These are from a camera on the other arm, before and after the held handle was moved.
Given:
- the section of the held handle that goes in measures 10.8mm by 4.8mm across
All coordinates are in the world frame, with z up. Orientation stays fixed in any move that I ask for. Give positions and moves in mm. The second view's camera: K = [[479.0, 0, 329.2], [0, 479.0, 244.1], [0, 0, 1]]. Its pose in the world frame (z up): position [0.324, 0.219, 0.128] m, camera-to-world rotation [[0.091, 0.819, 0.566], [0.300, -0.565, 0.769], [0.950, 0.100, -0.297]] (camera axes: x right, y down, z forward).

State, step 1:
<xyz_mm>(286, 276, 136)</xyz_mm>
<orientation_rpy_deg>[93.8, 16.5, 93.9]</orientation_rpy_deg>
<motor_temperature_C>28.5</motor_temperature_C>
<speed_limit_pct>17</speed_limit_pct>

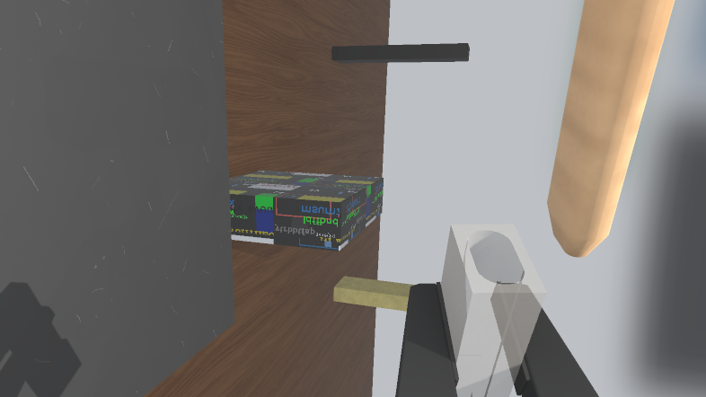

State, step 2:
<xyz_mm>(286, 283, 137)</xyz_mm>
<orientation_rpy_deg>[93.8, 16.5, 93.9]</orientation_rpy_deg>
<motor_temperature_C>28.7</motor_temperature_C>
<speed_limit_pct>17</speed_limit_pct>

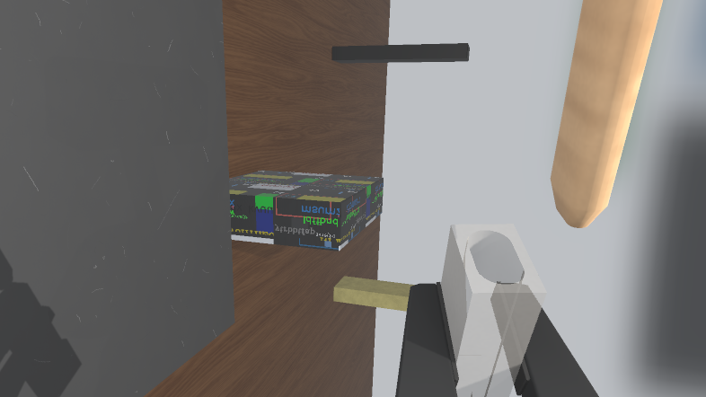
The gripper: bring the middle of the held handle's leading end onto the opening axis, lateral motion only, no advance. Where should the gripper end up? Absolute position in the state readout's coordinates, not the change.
(285, 282, 128)
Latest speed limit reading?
17%
